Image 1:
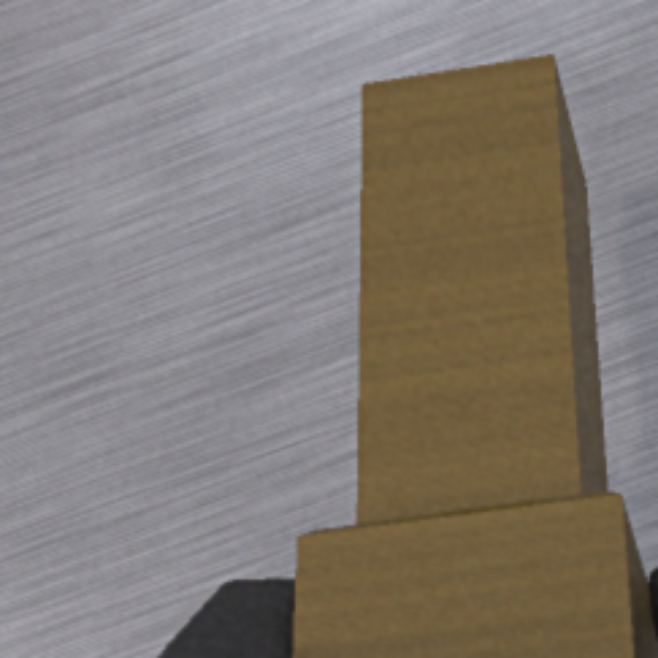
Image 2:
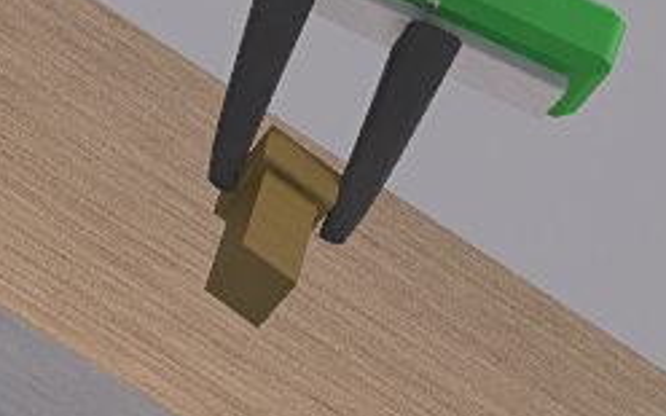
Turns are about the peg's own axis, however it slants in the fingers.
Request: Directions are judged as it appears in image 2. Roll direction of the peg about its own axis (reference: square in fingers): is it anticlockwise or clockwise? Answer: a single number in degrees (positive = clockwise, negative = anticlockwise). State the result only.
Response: 11.8

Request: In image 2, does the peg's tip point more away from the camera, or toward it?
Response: Toward

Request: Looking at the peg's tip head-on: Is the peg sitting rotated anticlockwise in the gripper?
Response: No

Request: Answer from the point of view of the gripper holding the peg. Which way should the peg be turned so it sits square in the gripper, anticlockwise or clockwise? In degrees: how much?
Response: 11.8° clockwise
